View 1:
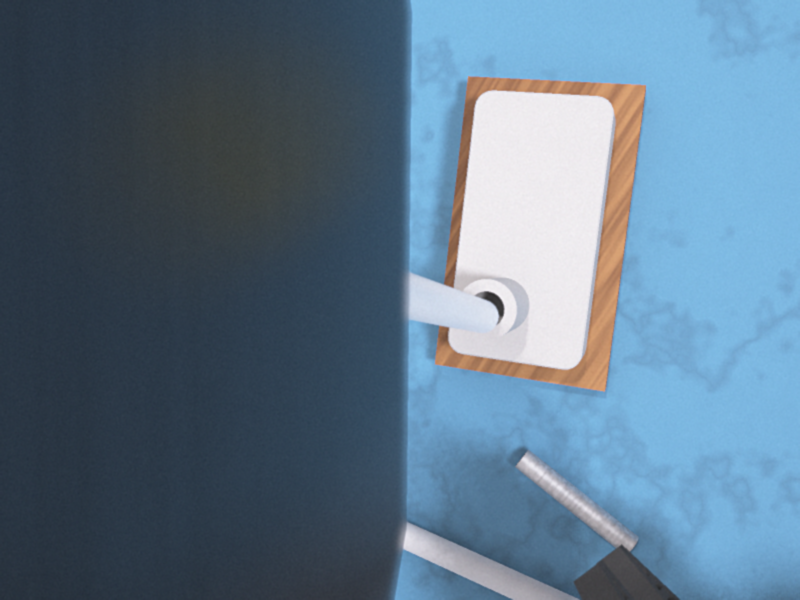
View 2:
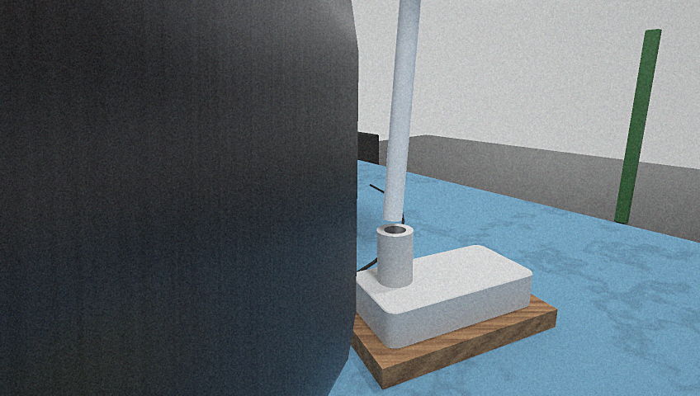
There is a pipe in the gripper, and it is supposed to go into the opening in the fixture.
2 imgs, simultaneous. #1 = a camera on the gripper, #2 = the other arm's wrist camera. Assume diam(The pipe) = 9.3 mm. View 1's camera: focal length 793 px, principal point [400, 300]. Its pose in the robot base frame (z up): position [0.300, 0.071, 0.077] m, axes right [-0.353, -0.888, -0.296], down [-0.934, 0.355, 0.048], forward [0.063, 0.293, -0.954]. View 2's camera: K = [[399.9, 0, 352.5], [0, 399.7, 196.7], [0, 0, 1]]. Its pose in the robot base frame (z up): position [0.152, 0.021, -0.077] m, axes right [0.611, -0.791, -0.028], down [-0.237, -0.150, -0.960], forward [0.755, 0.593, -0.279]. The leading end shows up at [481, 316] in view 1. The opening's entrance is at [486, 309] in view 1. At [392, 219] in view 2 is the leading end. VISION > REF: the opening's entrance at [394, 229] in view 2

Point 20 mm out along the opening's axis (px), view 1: [471, 314]
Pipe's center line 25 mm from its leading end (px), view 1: [457, 309]
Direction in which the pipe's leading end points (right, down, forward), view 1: [0.34, 0.09, 0.94]
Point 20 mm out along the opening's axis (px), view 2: [395, 189]
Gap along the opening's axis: 5.7 mm
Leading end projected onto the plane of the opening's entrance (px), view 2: [392, 230]
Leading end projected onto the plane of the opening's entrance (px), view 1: [485, 315]
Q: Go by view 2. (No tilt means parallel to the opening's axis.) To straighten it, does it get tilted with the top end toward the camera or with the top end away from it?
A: Top toward
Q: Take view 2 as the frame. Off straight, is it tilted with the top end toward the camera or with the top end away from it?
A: Top away
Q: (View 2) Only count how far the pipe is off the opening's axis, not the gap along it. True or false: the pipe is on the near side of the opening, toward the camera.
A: True
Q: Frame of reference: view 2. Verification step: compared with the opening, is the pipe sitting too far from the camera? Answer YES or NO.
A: NO
